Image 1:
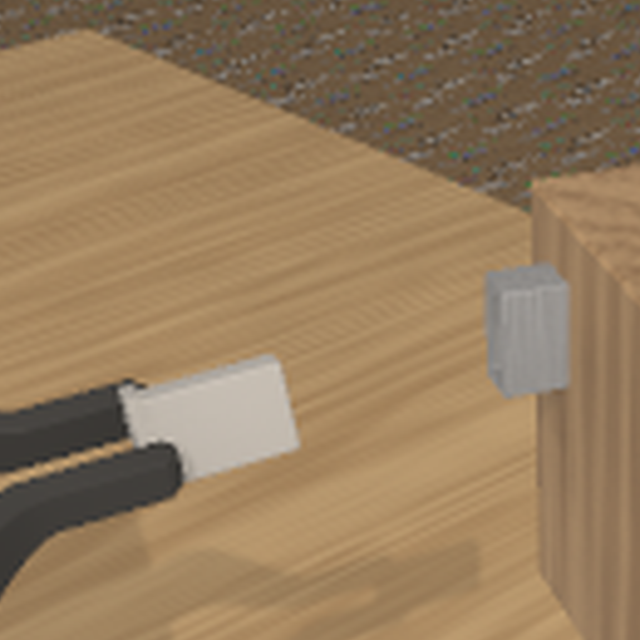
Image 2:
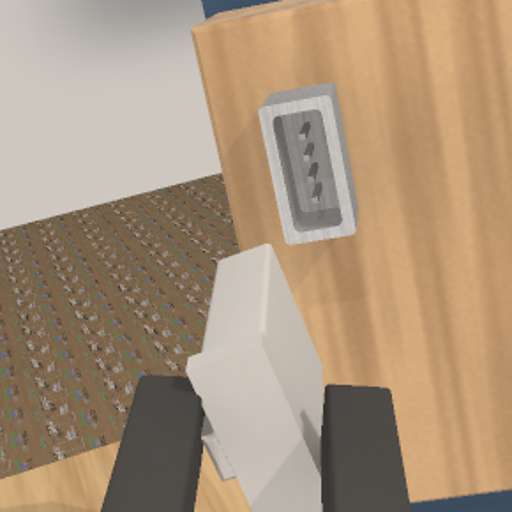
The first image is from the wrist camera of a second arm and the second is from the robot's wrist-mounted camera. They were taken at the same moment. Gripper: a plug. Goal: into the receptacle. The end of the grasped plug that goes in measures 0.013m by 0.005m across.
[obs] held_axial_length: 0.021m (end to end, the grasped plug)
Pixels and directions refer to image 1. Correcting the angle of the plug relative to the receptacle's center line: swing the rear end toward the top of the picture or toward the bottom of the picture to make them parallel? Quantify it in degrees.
6 degrees up

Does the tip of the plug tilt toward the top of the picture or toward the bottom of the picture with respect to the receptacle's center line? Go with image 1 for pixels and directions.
up

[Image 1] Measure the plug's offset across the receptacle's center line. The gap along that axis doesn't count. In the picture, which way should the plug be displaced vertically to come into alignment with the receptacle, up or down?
Up

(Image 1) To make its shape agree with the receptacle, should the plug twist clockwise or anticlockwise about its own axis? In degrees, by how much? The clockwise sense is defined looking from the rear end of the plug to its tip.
10 degrees clockwise

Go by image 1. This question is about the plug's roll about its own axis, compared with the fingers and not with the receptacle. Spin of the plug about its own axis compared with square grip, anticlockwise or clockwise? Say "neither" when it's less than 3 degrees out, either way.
anticlockwise

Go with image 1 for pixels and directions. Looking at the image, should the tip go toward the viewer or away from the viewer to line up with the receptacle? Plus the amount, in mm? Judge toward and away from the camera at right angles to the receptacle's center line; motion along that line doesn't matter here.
4.4 mm toward

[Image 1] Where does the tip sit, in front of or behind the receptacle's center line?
behind

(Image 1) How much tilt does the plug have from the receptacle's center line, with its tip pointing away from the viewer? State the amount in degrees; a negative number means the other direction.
1
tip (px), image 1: (286, 400)
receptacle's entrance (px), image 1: (494, 335)
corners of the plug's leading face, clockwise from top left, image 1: (271, 351), (281, 361), (301, 449), (292, 438)
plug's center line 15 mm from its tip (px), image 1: (180, 431)
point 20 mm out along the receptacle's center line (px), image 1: (355, 359)
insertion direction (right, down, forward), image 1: [0.93, -0.19, 0.32]
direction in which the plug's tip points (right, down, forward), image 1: [0.90, -0.30, 0.33]
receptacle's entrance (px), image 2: (307, 171)
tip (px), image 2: (270, 314)
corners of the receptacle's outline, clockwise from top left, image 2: (271, 117), (320, 108), (343, 225), (295, 233)
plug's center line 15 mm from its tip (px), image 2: (266, 400)
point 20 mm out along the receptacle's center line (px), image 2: (291, 220)
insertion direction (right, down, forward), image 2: [0.07, -0.30, 0.95]
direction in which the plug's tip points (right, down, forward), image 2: [-0.02, -0.36, 0.93]
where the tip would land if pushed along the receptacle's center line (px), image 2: (299, 221)
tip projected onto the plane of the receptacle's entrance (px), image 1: (491, 364)

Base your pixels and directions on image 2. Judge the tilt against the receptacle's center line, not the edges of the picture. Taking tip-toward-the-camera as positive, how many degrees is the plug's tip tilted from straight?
2 degrees

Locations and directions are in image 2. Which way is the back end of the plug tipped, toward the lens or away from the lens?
Away from the lens
